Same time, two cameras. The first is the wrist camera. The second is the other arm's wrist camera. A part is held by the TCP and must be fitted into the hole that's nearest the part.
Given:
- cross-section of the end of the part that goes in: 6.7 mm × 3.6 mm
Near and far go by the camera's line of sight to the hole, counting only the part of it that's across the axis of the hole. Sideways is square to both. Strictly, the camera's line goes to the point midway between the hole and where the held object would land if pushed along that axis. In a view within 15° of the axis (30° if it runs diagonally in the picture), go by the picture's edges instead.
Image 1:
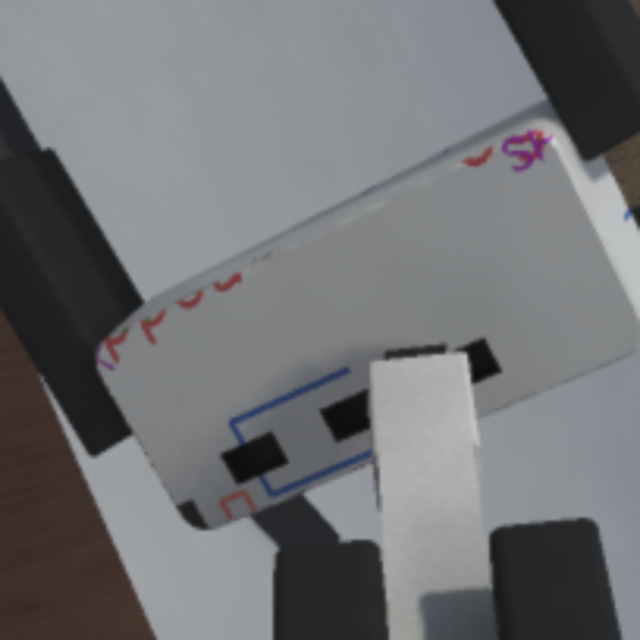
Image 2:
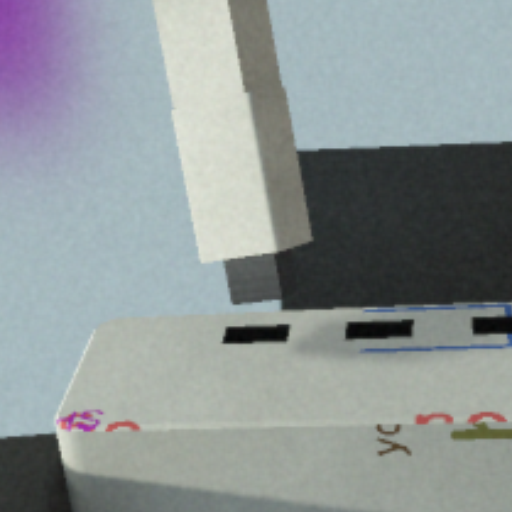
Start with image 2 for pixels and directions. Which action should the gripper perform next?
Swing the part's rear end 5 deg right and 19 deg to the near side, pivoting on its tip. Turn it 24 deg counterclockwise, as seen from its rear end. Move the part 1.4 mm left and 4.6 mm to the far side. Then push it straight in.
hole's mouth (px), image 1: [463, 367]
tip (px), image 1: [416, 360]
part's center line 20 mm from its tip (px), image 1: [426, 467]
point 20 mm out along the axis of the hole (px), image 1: [424, 434]
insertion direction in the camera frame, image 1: [0.32, -0.44, 0.84]
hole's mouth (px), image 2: [256, 334]
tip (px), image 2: [265, 299]
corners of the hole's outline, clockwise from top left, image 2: [226, 326], [290, 324], [287, 341], [221, 344]
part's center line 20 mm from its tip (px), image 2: [231, 118]
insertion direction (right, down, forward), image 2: [0.13, 0.85, 0.52]
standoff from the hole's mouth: 6.5 mm
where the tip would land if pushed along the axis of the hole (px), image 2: [270, 351]
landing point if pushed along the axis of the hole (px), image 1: [429, 340]
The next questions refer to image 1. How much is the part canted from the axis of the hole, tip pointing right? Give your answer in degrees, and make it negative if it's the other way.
-19
